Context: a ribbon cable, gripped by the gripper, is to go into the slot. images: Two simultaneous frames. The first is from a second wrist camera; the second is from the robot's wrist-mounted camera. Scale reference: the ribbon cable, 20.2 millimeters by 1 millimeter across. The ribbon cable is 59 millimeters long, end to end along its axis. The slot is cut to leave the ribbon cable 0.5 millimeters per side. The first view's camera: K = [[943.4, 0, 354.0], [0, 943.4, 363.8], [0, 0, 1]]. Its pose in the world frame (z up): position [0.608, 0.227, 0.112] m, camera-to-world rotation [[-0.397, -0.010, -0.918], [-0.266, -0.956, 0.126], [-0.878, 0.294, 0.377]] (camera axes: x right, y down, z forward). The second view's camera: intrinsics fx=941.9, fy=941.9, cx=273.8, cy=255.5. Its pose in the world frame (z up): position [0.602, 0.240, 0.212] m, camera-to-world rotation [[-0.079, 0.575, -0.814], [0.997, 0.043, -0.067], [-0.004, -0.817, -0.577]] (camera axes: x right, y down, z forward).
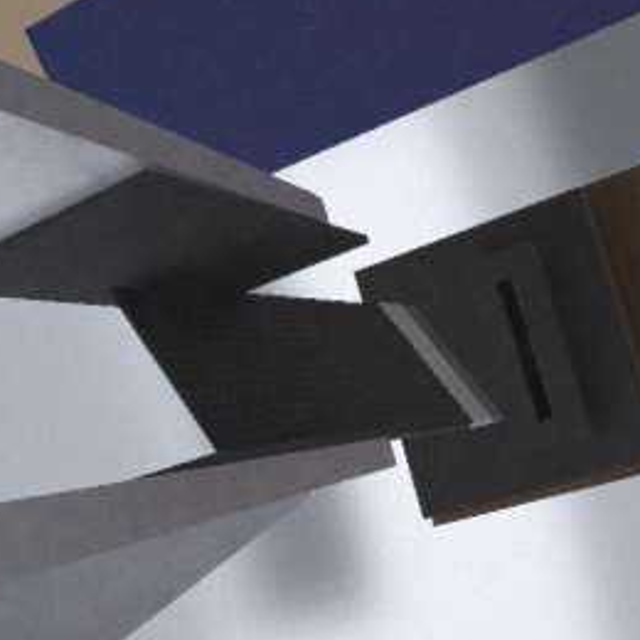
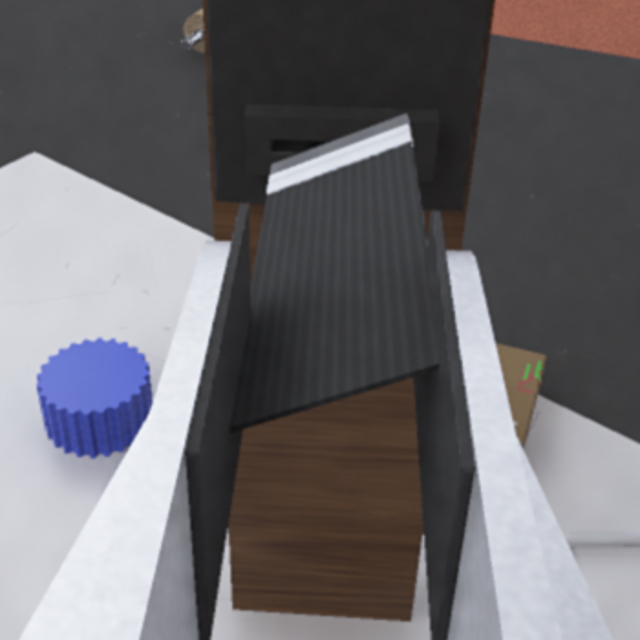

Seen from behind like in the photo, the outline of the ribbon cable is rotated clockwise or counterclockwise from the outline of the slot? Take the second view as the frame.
counterclockwise
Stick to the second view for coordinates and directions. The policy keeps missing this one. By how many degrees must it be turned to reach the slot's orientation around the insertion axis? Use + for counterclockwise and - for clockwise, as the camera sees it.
-24°
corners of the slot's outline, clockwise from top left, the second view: (271, 140), (409, 145), (408, 157), (271, 152)
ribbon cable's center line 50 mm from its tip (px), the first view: (231, 369)
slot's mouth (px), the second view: (339, 148)
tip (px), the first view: (454, 362)
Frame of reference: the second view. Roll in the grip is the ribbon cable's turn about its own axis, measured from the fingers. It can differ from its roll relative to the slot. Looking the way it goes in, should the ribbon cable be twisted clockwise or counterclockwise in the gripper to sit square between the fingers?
It should be twisted clockwise in the gripper.
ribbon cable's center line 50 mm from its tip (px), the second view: (334, 341)
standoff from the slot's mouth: 11.5 mm
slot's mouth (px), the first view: (524, 348)
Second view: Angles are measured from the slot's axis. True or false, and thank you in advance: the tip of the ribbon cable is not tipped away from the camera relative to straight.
False
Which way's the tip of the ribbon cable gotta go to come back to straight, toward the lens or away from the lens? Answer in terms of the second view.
Toward
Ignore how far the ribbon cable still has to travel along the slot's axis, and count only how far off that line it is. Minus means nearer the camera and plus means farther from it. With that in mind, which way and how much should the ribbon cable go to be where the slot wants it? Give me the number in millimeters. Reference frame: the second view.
+7.3 mm
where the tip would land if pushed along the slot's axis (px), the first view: (478, 363)
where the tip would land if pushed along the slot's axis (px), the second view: (341, 105)
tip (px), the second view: (339, 142)
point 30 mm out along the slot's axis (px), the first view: (464, 341)
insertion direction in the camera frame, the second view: [0.08, -0.58, 0.81]
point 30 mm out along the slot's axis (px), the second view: (334, 261)
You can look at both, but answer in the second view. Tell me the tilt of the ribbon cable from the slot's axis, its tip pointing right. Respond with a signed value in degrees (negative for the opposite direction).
0
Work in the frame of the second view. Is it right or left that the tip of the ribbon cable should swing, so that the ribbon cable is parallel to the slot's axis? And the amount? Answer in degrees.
0°
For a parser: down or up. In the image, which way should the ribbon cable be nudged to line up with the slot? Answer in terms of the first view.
up
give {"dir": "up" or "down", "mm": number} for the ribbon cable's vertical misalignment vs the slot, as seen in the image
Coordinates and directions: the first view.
{"dir": "down", "mm": 2.2}
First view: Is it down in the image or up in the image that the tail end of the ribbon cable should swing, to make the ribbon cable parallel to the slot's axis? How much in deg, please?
up, 1°
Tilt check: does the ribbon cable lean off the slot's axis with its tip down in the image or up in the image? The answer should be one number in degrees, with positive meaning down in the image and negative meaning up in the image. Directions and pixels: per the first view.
-1
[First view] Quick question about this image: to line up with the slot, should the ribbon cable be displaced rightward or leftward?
It should be displaced rightward.
